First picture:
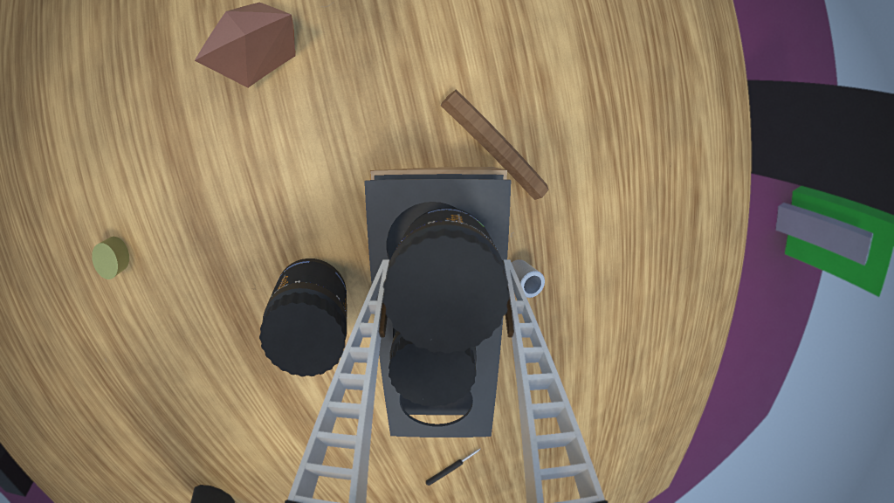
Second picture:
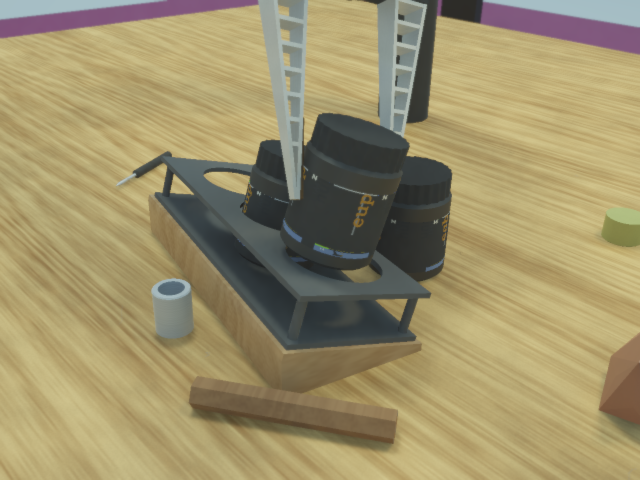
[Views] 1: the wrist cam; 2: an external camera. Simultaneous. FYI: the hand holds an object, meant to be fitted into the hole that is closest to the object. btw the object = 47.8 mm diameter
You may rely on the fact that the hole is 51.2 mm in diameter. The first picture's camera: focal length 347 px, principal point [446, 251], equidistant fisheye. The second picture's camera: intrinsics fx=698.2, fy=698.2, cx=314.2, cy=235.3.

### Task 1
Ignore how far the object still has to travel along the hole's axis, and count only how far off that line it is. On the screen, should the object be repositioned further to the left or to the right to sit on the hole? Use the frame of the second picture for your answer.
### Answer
It should be repositioned further to the right.
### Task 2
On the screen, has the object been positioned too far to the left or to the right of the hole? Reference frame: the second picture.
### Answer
It has been positioned too far to the left.
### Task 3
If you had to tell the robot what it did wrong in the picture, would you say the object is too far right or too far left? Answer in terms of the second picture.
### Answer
I'd say it's too far left.
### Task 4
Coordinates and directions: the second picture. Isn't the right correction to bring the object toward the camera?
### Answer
No
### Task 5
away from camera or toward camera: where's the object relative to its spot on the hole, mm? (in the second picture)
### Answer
toward camera, 4 mm
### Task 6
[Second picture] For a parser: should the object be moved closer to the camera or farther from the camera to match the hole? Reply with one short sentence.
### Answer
It should be moved farther from the camera.
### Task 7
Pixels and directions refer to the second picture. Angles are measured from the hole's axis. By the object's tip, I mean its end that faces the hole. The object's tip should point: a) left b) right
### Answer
b
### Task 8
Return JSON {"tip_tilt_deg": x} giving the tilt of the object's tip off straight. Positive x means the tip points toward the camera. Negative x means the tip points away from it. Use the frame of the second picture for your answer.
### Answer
{"tip_tilt_deg": -3}
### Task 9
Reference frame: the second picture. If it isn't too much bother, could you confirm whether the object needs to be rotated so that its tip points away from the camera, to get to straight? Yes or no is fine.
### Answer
No
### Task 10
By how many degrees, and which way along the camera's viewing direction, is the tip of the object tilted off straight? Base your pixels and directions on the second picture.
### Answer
3° away from the camera
